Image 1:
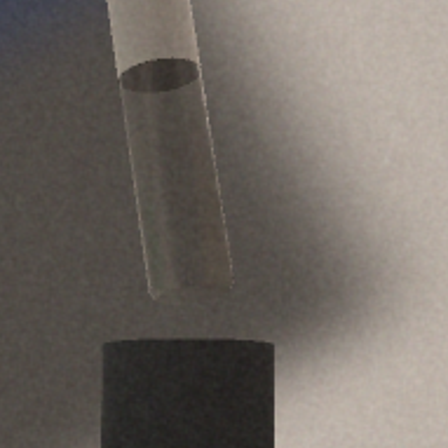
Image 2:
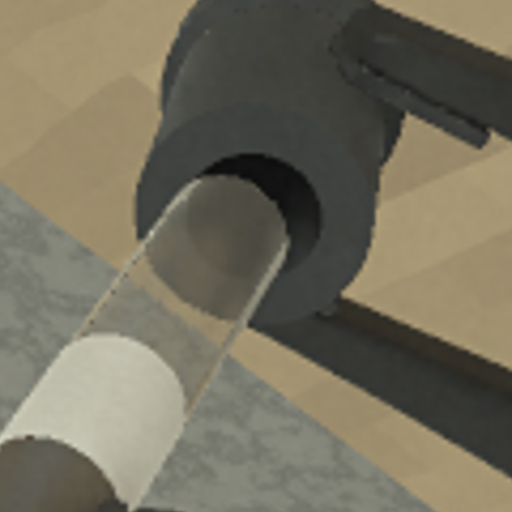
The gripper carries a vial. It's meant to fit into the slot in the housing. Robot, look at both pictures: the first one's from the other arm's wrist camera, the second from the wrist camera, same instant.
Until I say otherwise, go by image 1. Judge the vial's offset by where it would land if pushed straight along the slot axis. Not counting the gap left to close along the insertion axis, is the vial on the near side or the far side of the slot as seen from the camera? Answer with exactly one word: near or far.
far
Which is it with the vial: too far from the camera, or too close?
Too far from the camera, 2 mm.
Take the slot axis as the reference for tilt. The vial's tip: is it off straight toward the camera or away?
Toward, by 6.8°.
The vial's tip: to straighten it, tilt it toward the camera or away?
Away, by 6.8°.
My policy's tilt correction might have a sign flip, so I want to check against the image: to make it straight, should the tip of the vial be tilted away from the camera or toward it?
The tip should be tilted away from the camera.
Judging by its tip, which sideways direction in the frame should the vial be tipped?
Left
